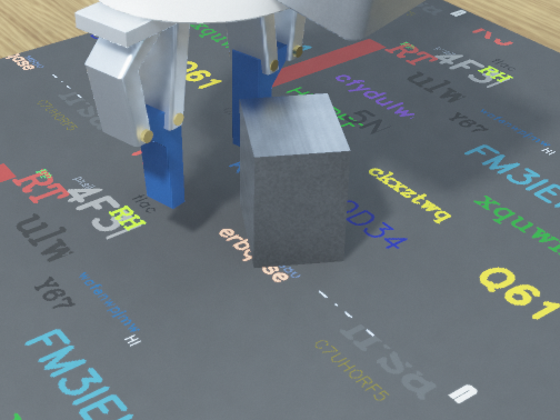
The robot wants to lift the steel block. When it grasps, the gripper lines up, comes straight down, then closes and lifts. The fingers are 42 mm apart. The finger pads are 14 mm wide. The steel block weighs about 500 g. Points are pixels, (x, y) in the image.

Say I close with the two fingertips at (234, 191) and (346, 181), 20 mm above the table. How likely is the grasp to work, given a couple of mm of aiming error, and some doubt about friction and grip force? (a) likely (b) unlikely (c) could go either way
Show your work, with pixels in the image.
Way in: clear.
The fingers overlap it by 27 mm from their tips.
Width at the pads: 33 mm
Once gripped, the pads press on it head-on.
Weight: about 500 g
Center of mass: (291, 179), 1 mm horizontally from the middle of where it's gripped
The pads can hold that.
Answer: a
